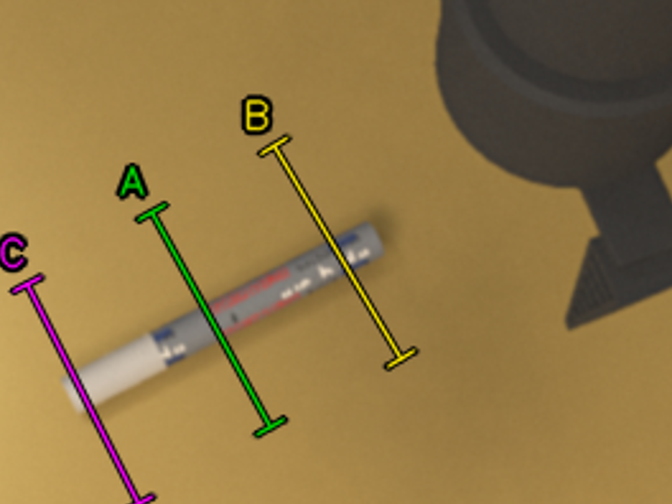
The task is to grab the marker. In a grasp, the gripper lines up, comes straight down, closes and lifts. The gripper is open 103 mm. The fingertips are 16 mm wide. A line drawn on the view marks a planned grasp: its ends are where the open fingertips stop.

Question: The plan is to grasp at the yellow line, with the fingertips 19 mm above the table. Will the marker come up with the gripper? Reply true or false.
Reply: false
